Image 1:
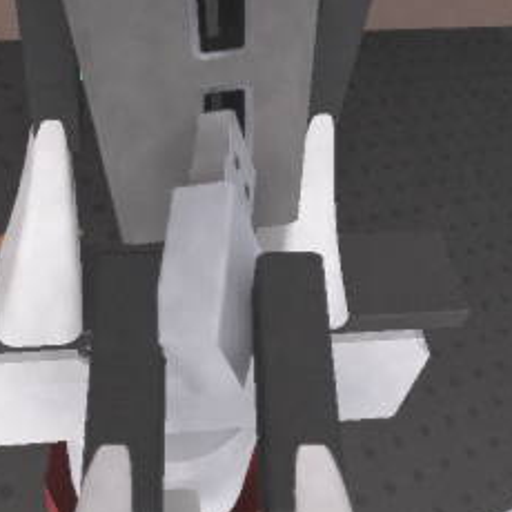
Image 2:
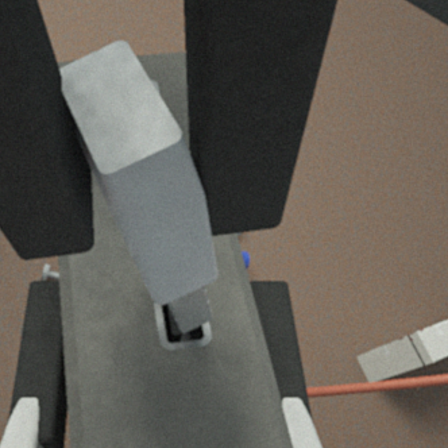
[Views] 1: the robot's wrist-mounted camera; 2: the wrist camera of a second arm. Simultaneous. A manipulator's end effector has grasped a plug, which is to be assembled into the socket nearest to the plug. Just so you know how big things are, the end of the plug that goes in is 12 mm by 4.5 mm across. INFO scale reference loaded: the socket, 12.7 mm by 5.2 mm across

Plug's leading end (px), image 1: [228, 144]
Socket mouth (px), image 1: [225, 127]
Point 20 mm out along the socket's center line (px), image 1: [249, 255]
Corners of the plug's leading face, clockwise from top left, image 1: [197, 112], [233, 107], [256, 172], [223, 176]
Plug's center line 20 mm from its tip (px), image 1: [213, 276]
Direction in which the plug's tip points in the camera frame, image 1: [0.10, -0.86, 0.49]
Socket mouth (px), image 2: [178, 300]
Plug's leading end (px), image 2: [180, 290]
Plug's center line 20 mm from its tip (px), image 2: [148, 199]
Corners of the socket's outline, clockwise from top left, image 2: [153, 264], [188, 260], [205, 339], [167, 344]
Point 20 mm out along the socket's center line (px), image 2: [191, 211]
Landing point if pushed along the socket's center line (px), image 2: [178, 300]
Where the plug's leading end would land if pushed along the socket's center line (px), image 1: [225, 127]
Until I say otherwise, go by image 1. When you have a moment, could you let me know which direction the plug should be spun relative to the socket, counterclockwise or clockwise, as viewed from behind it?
Clockwise
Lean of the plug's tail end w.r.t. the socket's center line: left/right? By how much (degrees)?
12.9° left
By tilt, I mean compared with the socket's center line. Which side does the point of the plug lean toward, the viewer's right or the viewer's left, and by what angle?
The viewer's right, 12.9°
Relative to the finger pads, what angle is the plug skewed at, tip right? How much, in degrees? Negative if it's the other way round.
6.2
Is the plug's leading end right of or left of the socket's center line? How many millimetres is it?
0 mm
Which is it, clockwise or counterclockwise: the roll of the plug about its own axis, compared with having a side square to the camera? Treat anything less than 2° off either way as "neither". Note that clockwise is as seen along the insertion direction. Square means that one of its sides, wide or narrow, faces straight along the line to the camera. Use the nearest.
Counterclockwise
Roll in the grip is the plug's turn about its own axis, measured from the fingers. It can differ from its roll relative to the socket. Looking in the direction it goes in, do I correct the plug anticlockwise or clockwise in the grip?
clockwise
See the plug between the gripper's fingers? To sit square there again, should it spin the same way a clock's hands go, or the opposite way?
It should spin the same way as a clock's hands, by 17.0°.
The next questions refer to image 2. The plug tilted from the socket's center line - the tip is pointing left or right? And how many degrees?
12.6° right
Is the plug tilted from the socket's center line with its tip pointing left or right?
Right
